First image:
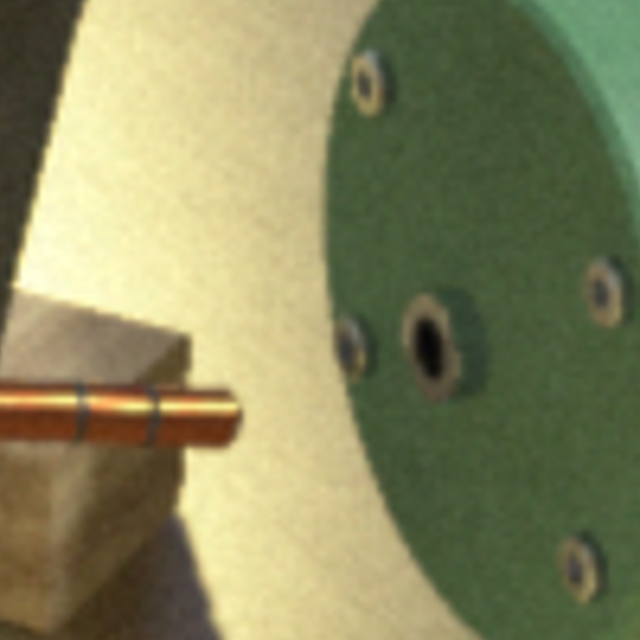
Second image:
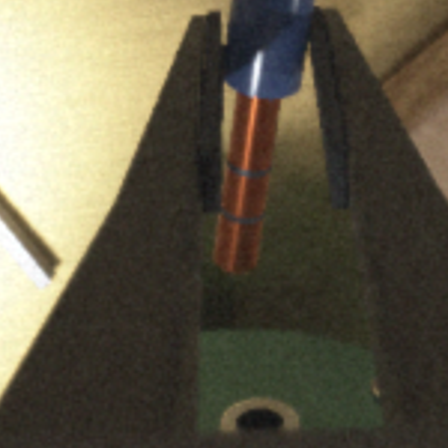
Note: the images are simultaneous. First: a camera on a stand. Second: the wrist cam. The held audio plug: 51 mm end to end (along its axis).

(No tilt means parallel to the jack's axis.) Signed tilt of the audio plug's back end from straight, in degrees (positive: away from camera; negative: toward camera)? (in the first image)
+5°
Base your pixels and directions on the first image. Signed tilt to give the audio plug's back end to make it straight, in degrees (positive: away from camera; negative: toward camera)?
-5°
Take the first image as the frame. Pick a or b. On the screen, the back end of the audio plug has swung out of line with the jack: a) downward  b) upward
b
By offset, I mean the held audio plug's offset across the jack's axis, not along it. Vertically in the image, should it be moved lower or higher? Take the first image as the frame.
Higher
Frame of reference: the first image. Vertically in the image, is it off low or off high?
Low
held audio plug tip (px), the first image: [234, 419]
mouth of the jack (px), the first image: [430, 348]
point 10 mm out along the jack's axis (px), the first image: [343, 365]
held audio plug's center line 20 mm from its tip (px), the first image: [44, 412]
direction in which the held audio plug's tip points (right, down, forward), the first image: [0.95, 0.02, 0.31]
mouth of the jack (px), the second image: [259, 422]
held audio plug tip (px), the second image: [234, 264]
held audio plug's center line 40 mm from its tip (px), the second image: [270, 12]
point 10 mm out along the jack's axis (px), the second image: [255, 358]
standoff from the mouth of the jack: 23 mm
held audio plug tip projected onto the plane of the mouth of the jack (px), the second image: [244, 412]
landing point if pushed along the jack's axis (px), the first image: [438, 379]
